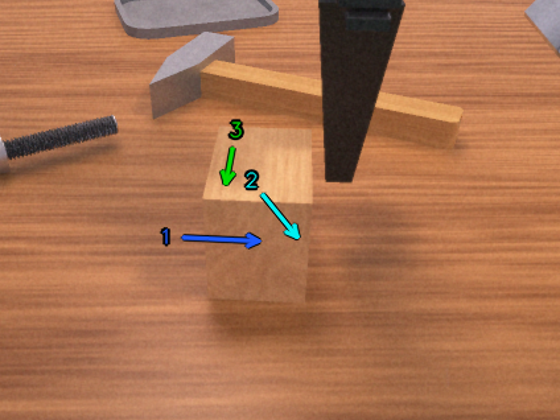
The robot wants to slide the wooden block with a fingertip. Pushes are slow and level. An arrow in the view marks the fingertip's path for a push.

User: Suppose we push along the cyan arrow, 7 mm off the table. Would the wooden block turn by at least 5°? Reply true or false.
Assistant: true
